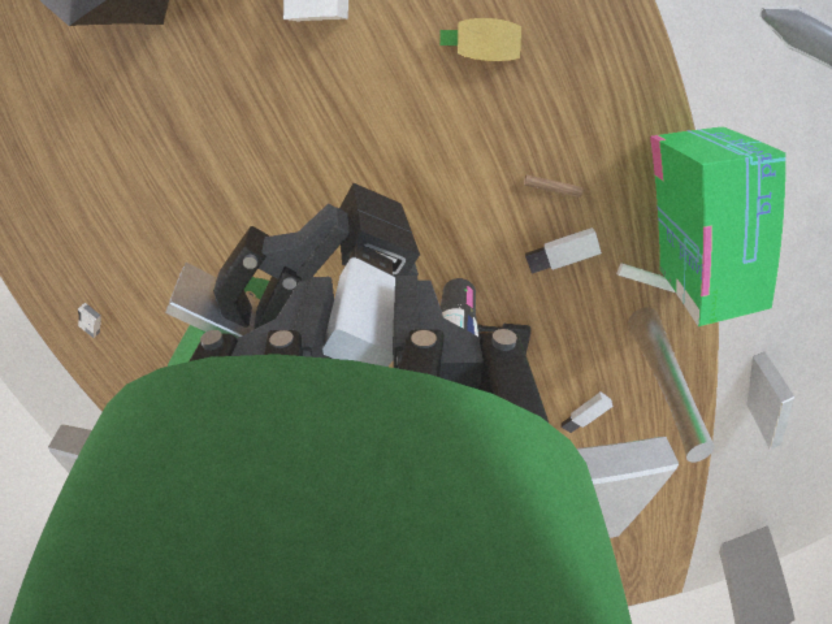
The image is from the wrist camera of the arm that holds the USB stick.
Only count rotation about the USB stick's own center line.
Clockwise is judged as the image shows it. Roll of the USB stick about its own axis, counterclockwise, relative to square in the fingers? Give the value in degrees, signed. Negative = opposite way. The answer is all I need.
-31.3

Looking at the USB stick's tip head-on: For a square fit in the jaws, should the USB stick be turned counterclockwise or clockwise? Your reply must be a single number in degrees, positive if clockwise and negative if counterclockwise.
+31.3

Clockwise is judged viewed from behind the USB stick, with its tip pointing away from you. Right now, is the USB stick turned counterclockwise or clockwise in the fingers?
Clockwise

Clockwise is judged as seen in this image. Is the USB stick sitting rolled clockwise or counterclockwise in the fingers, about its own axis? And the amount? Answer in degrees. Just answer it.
Clockwise, 31.3 degrees
